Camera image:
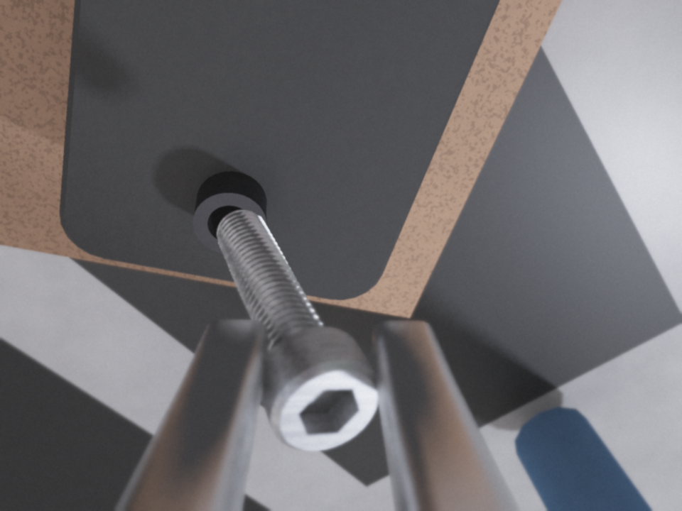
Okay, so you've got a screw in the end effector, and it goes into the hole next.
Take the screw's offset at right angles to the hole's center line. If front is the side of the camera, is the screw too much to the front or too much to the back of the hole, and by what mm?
Too much to the front, 10 mm.

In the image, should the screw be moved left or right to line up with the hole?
Left

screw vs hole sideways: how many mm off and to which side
2 mm, right

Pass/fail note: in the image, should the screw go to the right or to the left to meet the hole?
To the left

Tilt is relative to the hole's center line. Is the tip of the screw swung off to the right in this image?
No.

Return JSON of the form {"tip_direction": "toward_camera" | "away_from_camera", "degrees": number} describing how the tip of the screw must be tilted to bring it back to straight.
{"tip_direction": "toward_camera", "degrees": 6}

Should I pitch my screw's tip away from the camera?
No.

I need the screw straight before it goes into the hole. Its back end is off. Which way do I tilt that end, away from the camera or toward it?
Away from the camera.
